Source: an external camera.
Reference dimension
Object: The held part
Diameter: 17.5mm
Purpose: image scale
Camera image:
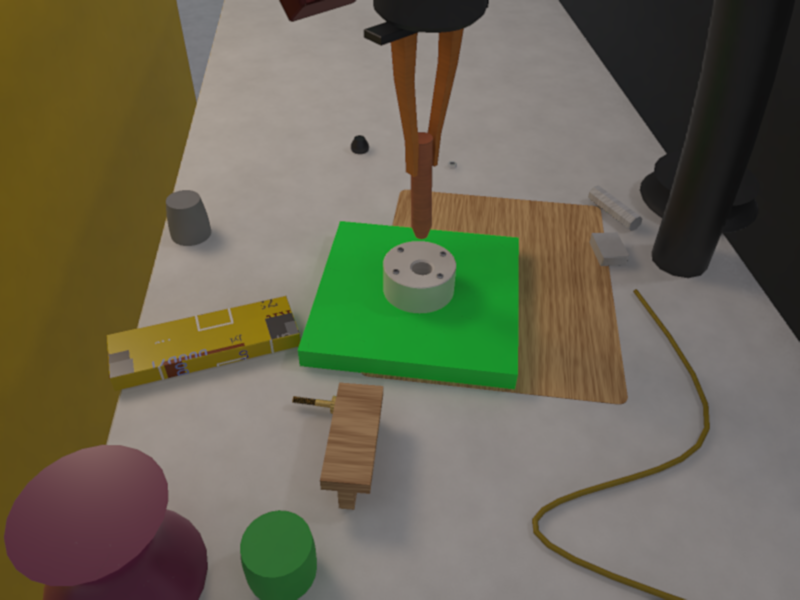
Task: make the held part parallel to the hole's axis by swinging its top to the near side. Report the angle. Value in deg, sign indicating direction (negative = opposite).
-1

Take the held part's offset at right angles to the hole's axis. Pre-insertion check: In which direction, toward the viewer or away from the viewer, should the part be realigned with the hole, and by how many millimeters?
Toward the viewer, 2.9 mm

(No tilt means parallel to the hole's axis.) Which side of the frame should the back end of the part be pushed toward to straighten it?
Right

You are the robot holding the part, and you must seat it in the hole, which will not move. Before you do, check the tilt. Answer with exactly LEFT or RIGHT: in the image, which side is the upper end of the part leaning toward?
LEFT

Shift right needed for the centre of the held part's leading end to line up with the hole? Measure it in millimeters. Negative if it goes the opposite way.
2.0

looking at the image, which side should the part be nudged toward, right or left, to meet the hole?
right

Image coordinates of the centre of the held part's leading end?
(421, 235)

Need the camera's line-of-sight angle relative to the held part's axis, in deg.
51 degrees

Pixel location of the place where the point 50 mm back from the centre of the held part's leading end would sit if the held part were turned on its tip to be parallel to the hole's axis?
(423, 185)

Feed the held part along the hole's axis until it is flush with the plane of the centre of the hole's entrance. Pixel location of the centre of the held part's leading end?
(420, 265)
